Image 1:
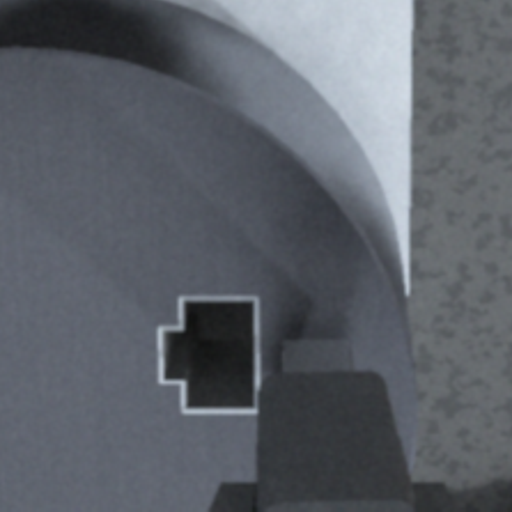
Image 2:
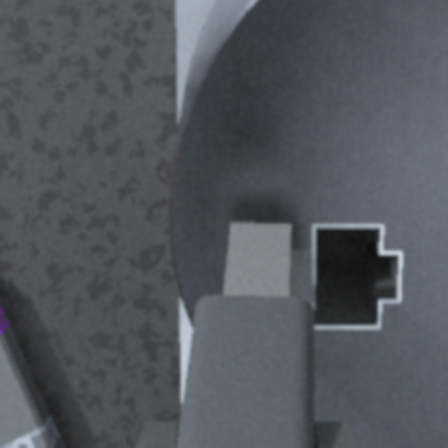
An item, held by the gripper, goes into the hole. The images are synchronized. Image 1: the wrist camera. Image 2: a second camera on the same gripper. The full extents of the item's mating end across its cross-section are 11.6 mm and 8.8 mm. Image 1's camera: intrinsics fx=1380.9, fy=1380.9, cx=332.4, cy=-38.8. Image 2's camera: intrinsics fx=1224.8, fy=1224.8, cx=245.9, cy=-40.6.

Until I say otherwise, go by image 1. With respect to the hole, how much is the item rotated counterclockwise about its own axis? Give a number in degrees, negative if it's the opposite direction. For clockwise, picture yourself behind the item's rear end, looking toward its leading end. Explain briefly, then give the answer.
Across its leading end, its midline runs from (273, 396) to (360, 394)
Matched to the hole, that would run from (273, 396) to (360, 394)
So it's rolled about 0°
Answer: 0
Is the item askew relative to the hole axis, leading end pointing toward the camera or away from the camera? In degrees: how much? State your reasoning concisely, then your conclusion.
If it were straight, the item would be seen about 30° from end-on
It's seen about 21° from end-on
Its rear end leans 30 - 21 = 9° toward the camera, so its leading end points away from the camera
Answer: Away, 9 degrees
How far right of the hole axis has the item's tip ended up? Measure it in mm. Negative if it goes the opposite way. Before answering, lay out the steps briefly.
Leading end at (316, 395), hole at (219, 355)
Gap along the axis ≈ 2.9 mm
Pushed straight in, it lands at (316, 380)
Its miss has a component of 99.1 px right
Scale that way ≈ 9.73 px/mm
Offset = 99.1 / 9.73 = 10.2 mm
Answer: +10.2
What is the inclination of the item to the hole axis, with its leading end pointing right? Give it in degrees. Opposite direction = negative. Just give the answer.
-2
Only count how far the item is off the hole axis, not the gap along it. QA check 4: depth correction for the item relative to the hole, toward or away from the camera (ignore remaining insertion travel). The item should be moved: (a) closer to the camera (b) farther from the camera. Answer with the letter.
a
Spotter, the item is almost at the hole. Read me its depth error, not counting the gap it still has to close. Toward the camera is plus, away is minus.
-1.9 mm
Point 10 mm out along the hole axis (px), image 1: (211, 407)
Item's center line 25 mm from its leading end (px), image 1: (328, 505)
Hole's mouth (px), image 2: (347, 277)
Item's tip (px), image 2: (260, 266)
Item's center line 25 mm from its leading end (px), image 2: (250, 429)
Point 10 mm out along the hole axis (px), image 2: (354, 321)
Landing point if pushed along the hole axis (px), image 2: (260, 254)
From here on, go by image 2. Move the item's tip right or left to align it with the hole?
Right
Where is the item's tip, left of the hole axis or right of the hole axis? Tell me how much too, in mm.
Left, 9.6 mm
